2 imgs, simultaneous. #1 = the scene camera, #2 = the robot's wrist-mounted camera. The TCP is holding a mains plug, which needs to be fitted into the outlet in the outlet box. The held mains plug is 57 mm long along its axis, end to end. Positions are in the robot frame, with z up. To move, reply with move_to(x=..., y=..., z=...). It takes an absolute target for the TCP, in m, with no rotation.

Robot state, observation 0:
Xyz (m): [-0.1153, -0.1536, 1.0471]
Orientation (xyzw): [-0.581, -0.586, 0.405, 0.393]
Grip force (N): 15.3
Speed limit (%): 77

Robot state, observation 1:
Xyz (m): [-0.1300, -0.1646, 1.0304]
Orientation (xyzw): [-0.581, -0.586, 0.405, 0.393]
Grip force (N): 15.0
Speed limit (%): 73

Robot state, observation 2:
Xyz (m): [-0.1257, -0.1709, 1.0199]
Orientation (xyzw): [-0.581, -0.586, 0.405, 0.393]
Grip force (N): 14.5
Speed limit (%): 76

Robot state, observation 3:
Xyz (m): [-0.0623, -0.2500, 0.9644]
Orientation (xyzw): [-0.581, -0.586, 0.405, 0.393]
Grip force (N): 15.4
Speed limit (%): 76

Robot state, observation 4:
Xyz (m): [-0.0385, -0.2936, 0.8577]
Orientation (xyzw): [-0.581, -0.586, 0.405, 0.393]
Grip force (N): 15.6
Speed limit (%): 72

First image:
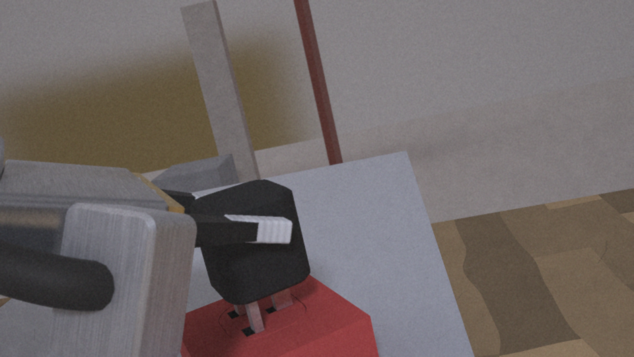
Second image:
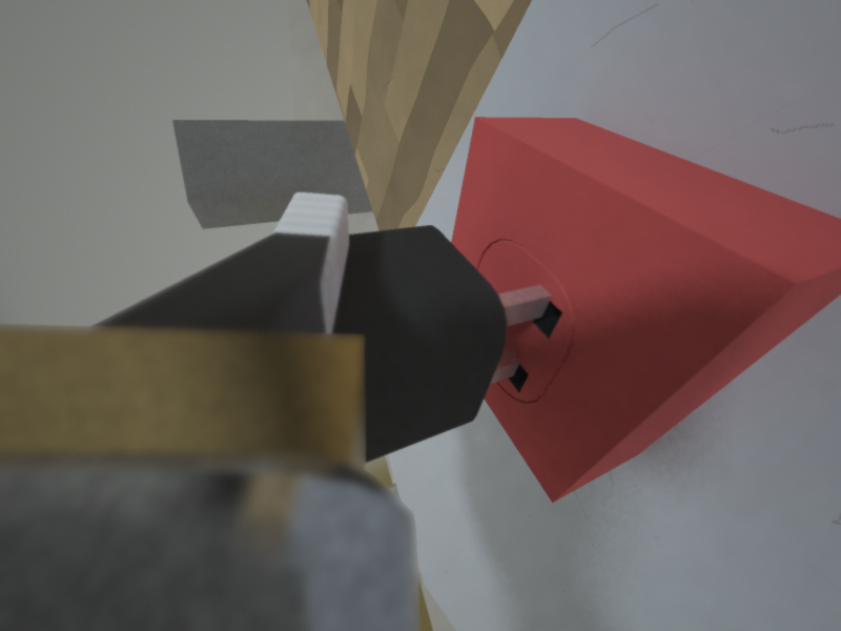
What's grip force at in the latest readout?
15.6 N

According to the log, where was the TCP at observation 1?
[-0.1300, -0.1646, 1.0304]

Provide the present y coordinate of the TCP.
-0.2936 m

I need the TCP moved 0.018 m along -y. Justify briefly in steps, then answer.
Now at [-0.0385, -0.2936, 0.8577]
Move by [0.0000, -0.0180, 0.0000]
x: -0.0385 + 0.0000 = -0.0385
y: -0.2936 - 0.0180 = -0.3116
z: 0.8577 + 0.0000 = 0.8577
Answer: move_to(x=-0.0385, y=-0.3116, z=0.8577)
